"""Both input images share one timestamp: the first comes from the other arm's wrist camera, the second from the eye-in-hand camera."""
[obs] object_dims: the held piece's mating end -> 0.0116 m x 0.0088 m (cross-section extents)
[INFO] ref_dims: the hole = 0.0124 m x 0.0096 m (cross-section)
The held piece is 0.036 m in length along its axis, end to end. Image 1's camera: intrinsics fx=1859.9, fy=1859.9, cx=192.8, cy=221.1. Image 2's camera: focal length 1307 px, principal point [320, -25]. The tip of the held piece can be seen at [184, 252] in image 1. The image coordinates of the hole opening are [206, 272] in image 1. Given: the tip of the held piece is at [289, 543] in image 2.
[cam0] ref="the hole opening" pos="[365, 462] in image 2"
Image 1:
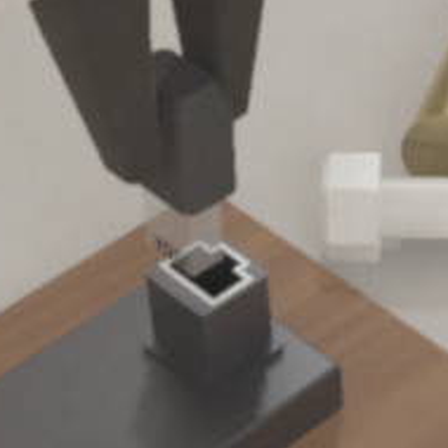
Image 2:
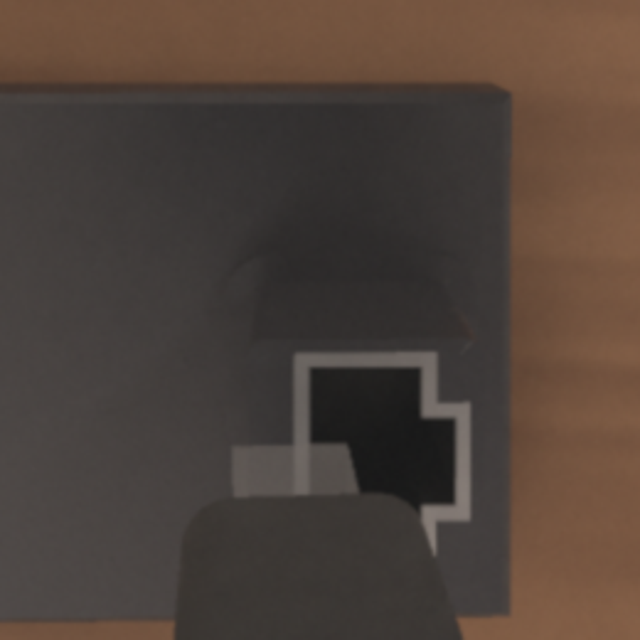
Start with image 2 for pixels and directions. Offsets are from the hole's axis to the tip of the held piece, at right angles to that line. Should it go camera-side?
Yes.

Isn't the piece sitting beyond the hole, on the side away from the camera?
Yes
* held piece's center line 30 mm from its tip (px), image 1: [174, 106]
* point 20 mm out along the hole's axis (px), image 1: [196, 182]
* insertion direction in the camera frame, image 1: [0.08, 0.75, 0.66]
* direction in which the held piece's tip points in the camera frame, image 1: [0.05, 0.77, 0.64]
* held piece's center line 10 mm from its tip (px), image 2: [298, 630]
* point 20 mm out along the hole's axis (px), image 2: [391, 612]
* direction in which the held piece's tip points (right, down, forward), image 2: [-0.07, 0.00, 1.00]
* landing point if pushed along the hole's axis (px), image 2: [288, 484]
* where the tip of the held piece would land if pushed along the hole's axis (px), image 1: [189, 290]
